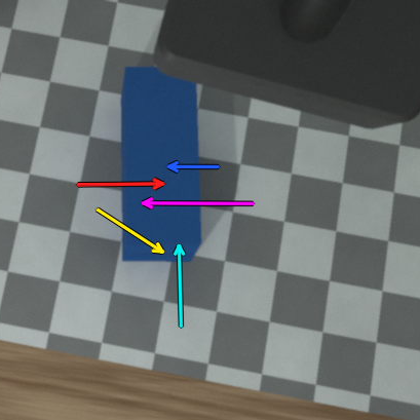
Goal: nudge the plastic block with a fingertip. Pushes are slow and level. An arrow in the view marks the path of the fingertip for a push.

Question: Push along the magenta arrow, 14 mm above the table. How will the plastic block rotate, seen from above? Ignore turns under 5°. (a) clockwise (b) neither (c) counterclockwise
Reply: a
